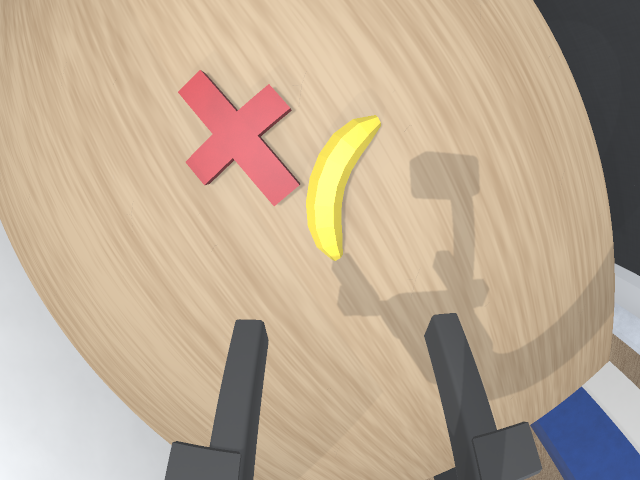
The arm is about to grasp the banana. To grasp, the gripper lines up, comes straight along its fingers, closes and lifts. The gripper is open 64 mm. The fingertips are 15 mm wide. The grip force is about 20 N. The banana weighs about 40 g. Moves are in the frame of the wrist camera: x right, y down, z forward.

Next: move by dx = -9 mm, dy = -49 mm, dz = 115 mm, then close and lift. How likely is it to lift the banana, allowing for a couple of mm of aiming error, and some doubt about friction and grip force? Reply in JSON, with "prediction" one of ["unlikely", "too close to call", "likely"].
{"prediction": "likely"}

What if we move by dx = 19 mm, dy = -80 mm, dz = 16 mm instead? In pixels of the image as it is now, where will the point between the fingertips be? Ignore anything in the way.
(386, 139)

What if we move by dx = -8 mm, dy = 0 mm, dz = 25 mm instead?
(326, 313)

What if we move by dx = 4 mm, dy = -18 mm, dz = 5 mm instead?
(358, 283)

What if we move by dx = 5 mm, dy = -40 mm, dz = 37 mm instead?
(352, 230)

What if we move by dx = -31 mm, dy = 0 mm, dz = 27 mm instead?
(279, 312)

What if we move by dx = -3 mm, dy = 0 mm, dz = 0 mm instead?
(342, 330)

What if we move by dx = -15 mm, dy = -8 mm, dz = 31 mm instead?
(311, 294)

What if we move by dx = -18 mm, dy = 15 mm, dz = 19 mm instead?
(305, 348)
